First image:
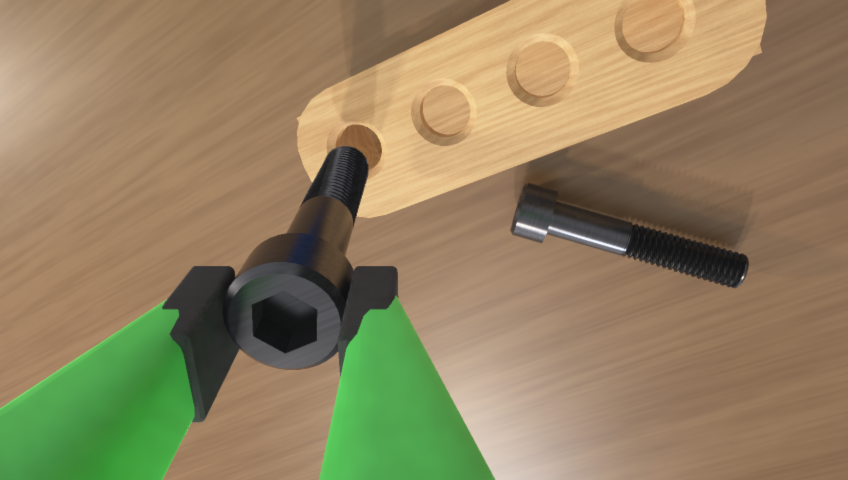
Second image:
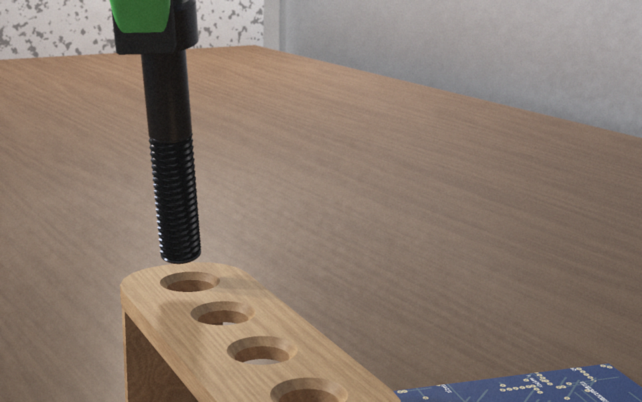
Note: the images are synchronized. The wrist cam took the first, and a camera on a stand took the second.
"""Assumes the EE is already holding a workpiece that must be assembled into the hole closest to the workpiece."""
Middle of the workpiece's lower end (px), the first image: (347,166)
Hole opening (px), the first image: (356,150)
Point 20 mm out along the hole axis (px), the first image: (329,169)
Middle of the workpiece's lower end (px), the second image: (180,254)
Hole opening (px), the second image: (190,281)
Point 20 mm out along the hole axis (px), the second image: (188,214)
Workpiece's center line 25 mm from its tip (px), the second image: (174,175)
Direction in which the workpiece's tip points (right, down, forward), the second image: [0.01, 0.88, 0.47]
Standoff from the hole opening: 8 mm
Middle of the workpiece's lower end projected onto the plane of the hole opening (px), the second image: (181,281)
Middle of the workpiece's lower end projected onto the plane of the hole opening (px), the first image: (357,158)
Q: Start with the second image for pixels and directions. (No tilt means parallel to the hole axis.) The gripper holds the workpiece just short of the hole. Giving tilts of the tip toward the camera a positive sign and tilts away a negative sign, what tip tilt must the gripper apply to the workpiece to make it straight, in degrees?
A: +12°
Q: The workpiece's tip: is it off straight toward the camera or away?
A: Away, by 12°.
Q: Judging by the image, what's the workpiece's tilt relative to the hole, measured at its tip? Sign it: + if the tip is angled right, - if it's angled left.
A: 3°
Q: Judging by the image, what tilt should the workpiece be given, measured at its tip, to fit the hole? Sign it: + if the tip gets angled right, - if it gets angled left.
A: -3°
